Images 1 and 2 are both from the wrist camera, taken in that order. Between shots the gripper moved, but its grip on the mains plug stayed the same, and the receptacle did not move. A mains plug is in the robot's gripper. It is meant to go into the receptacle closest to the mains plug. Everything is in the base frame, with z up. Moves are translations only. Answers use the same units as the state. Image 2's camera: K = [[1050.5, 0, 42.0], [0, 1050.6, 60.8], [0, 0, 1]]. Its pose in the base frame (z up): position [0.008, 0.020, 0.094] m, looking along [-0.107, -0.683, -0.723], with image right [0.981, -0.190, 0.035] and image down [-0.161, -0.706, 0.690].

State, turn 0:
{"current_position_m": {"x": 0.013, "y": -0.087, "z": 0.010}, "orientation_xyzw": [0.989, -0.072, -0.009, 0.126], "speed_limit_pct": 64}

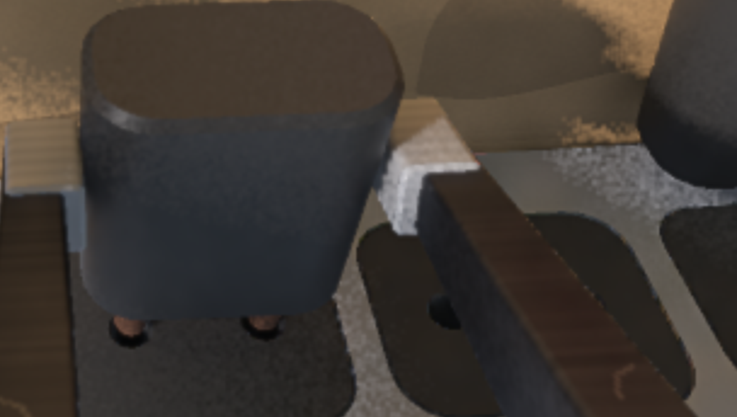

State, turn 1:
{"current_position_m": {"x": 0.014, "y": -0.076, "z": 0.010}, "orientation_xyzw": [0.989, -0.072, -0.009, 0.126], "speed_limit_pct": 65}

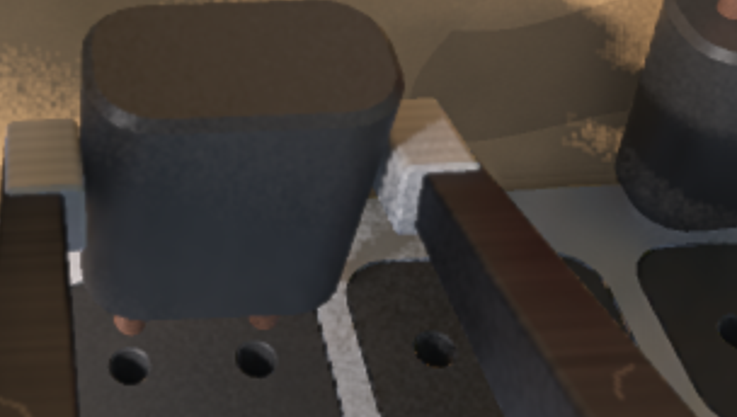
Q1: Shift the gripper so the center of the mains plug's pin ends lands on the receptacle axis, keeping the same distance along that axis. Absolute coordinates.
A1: {"x": 0.014, "y": -0.076, "z": 0.010}
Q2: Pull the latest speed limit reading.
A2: 65%
